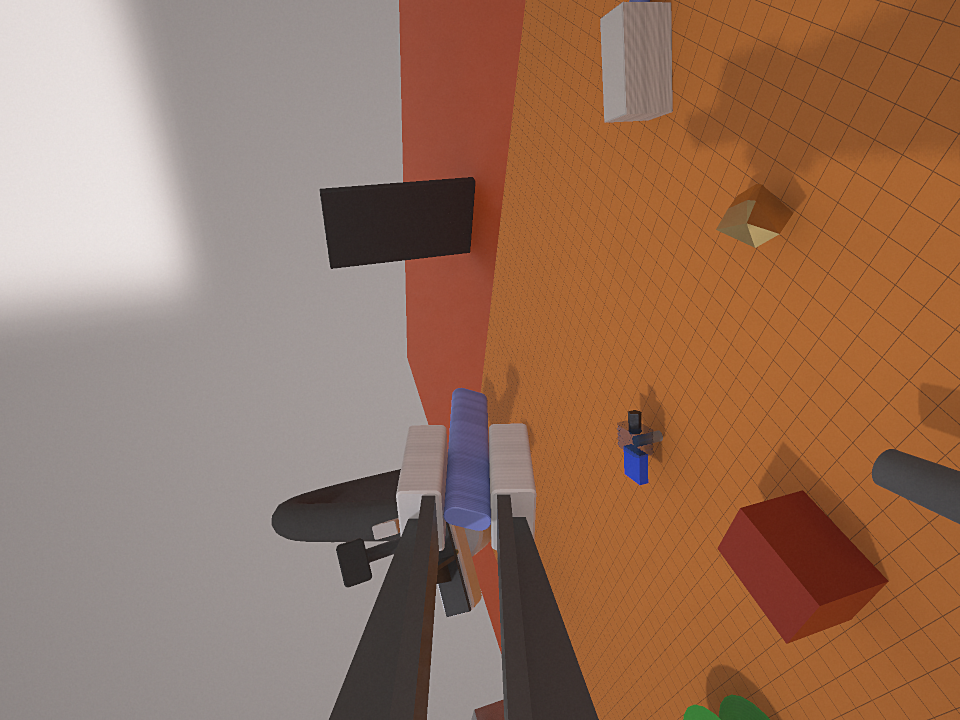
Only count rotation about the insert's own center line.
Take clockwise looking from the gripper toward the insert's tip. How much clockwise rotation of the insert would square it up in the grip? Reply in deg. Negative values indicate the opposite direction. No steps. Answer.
-19
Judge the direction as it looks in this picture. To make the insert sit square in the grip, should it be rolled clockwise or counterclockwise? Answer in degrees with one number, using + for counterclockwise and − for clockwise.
19
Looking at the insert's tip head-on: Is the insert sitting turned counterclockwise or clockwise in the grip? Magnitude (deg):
19 degrees counterclockwise
